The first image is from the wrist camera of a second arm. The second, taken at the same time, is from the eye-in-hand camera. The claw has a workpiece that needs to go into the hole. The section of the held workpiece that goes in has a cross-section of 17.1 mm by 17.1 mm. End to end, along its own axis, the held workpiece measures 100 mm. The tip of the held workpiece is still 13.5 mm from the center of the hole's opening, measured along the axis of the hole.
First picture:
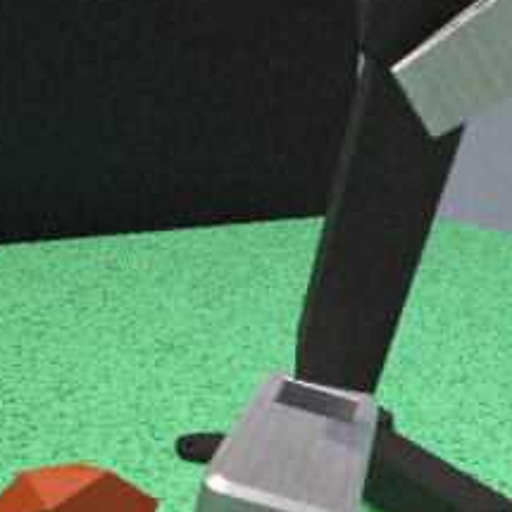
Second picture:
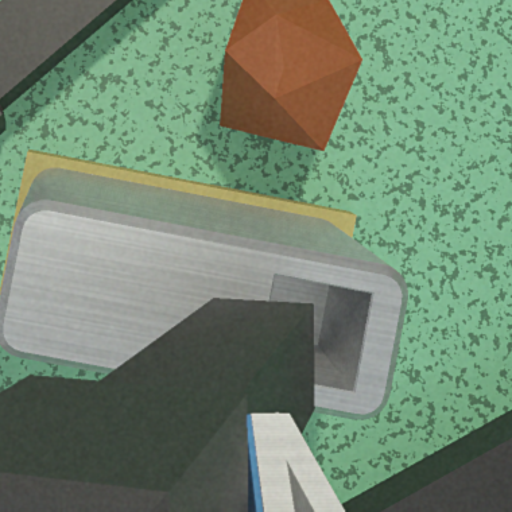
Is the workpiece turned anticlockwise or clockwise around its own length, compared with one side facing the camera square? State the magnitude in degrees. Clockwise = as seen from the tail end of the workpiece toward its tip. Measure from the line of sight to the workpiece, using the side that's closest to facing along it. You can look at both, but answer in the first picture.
anticlockwise, 10°

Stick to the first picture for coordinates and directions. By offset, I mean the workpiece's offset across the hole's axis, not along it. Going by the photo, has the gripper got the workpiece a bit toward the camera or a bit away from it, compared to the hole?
A bit toward the camera, 11.6 mm.

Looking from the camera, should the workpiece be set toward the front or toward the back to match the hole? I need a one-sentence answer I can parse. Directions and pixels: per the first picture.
It should be set toward the back.

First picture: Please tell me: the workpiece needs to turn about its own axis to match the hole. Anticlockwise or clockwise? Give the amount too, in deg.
clockwise, 12°

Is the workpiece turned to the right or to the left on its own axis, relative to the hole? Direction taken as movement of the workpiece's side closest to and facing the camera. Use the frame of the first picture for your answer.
right

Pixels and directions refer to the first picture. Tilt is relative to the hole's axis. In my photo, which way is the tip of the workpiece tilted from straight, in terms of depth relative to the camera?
Away from the camera

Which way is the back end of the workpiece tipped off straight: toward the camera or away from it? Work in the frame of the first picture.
The back end is tipped toward the camera.
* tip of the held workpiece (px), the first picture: [334, 362]
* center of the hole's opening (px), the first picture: [318, 400]
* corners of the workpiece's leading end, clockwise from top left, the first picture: [296, 330], [372, 346], [374, 395], [294, 380]
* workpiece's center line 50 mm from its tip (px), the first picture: [395, 153]
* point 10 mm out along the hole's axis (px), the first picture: [329, 361]
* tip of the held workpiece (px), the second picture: [263, 352]
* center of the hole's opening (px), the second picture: [314, 333]
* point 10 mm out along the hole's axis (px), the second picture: [327, 349]
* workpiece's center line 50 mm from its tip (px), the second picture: [185, 442]
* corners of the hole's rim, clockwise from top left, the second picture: [275, 275], [372, 293], [353, 392], [256, 373]
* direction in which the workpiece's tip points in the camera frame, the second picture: [0.31, 0.08, 0.95]
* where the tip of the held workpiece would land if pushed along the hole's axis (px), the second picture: [250, 330]
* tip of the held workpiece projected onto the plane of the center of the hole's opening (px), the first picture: [318, 418]

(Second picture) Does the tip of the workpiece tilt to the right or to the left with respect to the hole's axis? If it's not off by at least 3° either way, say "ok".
right

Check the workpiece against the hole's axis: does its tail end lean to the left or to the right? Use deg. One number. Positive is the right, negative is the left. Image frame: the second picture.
-20
